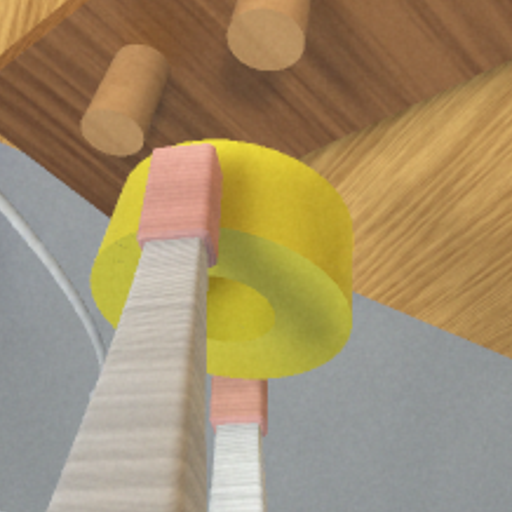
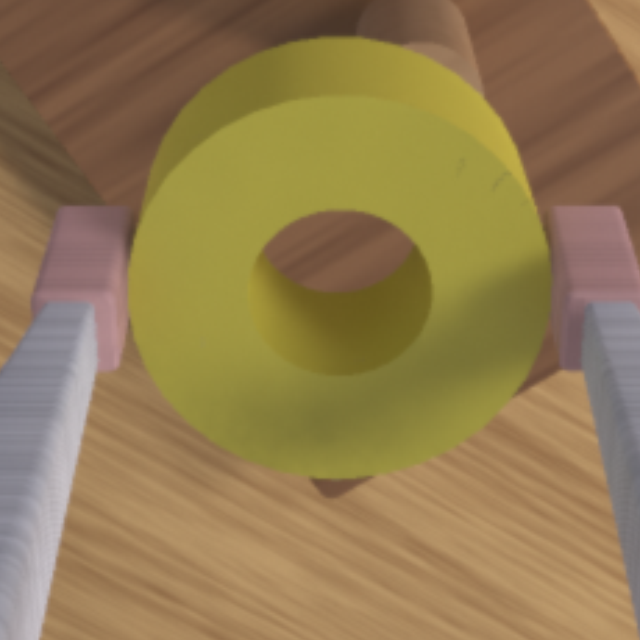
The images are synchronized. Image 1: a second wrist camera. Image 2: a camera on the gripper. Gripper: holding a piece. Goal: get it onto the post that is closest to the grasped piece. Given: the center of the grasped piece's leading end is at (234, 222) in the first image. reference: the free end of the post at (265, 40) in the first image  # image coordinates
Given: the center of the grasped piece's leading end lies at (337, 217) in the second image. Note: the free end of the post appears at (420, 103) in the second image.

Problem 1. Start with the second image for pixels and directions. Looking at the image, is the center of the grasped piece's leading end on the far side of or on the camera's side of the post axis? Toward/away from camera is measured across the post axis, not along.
camera's side
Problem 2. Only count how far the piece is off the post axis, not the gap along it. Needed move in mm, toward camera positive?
-2.8 mm
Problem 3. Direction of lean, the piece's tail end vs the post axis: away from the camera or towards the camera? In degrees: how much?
away, 1 deg
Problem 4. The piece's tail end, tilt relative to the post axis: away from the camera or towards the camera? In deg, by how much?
away, 1 deg
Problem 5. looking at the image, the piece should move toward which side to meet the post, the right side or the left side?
the right side
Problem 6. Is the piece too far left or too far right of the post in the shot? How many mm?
Left, 12.6 mm
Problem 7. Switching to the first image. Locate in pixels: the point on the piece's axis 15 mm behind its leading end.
(222, 289)
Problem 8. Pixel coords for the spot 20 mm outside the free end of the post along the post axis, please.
(253, 94)
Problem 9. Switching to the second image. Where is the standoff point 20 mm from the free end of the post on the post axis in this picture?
(428, 153)
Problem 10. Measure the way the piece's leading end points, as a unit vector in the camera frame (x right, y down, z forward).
[-0.02, -0.26, 0.96]
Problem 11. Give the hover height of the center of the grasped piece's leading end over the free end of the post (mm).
44.8 mm
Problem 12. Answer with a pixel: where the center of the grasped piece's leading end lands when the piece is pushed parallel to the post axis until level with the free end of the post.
(337, 91)
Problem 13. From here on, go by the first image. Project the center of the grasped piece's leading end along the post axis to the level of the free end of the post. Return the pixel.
(265, 79)
